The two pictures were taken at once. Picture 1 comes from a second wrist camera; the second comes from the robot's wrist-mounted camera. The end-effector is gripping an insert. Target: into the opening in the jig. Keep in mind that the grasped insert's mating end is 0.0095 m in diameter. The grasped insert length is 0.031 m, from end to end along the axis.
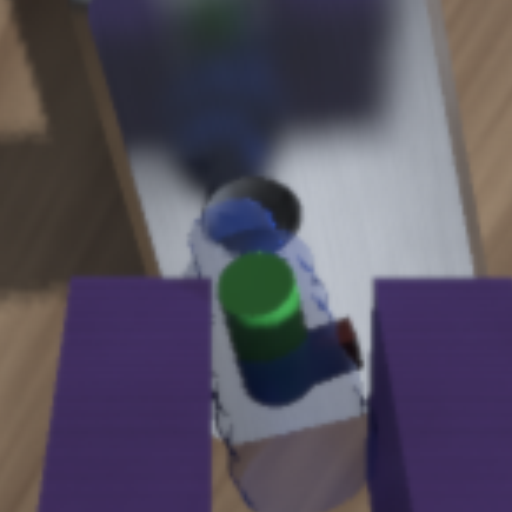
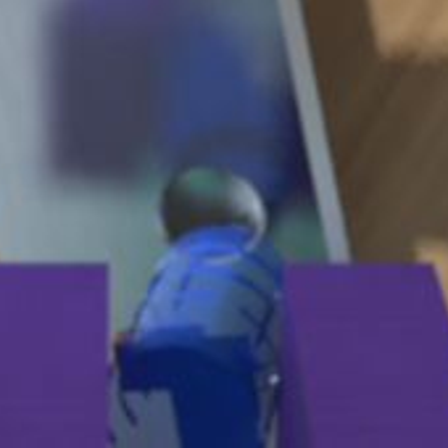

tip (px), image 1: [229, 229]
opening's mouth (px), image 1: [251, 218]
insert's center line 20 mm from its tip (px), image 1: [280, 378]
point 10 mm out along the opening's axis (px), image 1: [262, 279]
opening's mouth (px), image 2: [210, 215]
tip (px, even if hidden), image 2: [238, 267]
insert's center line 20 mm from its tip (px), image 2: [203, 361]
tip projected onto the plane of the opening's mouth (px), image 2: [238, 241]
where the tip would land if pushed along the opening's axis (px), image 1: [224, 200]
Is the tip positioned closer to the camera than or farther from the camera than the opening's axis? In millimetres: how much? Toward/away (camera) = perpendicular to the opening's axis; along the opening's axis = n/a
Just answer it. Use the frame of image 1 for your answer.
3.3 mm closer
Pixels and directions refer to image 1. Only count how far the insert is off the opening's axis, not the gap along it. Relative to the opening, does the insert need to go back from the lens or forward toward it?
Back from the lens, 3.3 mm.
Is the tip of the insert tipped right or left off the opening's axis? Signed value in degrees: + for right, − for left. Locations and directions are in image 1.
-7.4
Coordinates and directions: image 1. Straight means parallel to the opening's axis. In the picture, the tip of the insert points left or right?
left
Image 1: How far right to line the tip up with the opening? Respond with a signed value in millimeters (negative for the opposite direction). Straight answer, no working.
2.7
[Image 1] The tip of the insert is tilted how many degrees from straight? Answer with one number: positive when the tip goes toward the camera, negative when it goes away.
+8.4°
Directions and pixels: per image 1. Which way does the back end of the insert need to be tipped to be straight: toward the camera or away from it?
The back end needs to be tipped toward the camera.
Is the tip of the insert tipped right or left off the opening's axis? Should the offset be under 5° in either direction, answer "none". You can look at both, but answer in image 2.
right
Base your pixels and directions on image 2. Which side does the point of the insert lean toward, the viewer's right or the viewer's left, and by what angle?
The viewer's right, 8.7°
